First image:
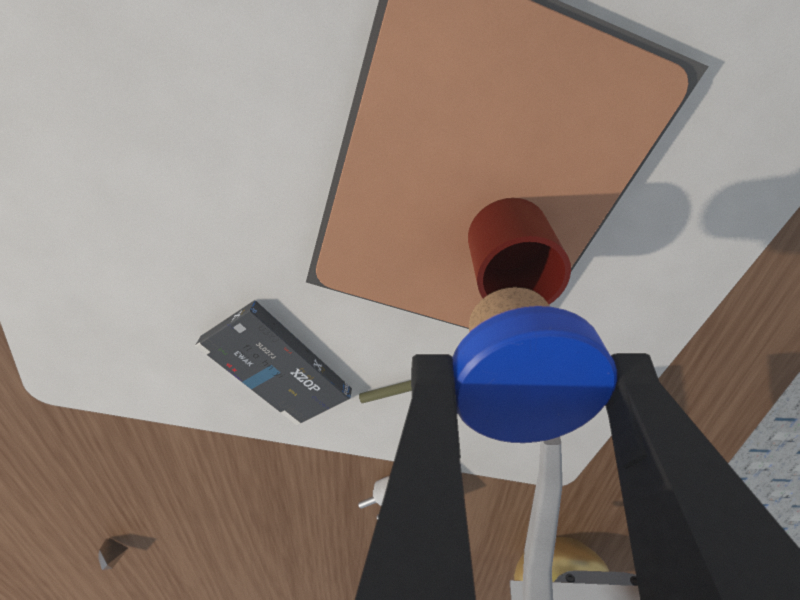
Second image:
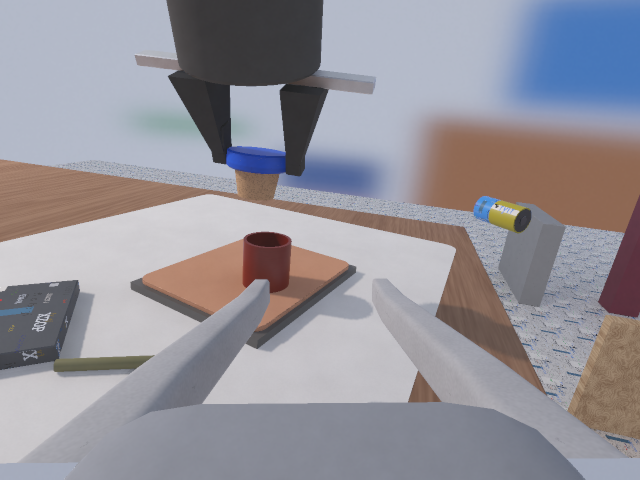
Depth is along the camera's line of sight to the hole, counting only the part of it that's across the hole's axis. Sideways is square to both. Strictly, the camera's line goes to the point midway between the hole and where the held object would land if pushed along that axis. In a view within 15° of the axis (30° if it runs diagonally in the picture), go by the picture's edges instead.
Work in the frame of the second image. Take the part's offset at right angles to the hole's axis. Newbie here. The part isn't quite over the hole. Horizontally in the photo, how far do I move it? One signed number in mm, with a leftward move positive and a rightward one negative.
-9 mm
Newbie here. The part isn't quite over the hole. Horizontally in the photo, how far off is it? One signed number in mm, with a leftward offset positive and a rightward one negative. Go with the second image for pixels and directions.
+9 mm
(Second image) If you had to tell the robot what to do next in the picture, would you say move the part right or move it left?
I'd say move it right.
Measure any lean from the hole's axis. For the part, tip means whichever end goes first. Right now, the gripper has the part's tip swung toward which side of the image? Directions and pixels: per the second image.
Left
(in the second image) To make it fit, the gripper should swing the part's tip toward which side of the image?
Right
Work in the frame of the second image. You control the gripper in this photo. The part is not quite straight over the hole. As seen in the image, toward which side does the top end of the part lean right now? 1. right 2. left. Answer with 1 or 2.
1
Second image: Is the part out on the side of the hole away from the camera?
Yes
